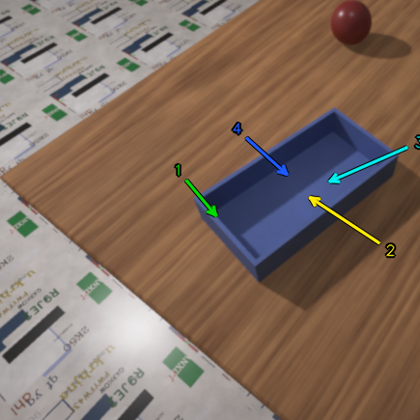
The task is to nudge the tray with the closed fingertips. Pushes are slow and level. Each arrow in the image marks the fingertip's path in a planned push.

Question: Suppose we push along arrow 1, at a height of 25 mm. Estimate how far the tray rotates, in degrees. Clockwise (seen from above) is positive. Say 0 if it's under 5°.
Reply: -17
